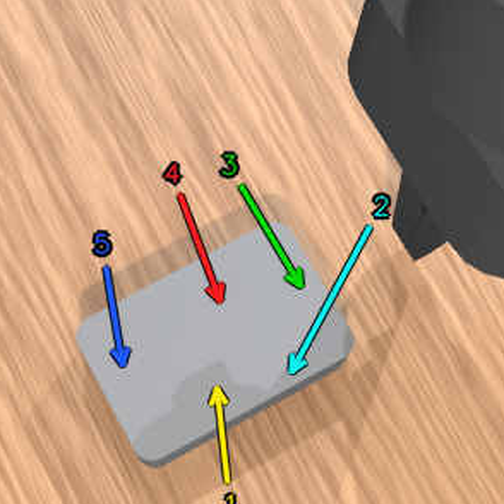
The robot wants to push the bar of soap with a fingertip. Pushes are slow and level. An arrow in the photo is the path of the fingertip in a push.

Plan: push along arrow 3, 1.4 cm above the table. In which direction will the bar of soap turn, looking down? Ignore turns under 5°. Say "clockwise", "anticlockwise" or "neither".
clockwise
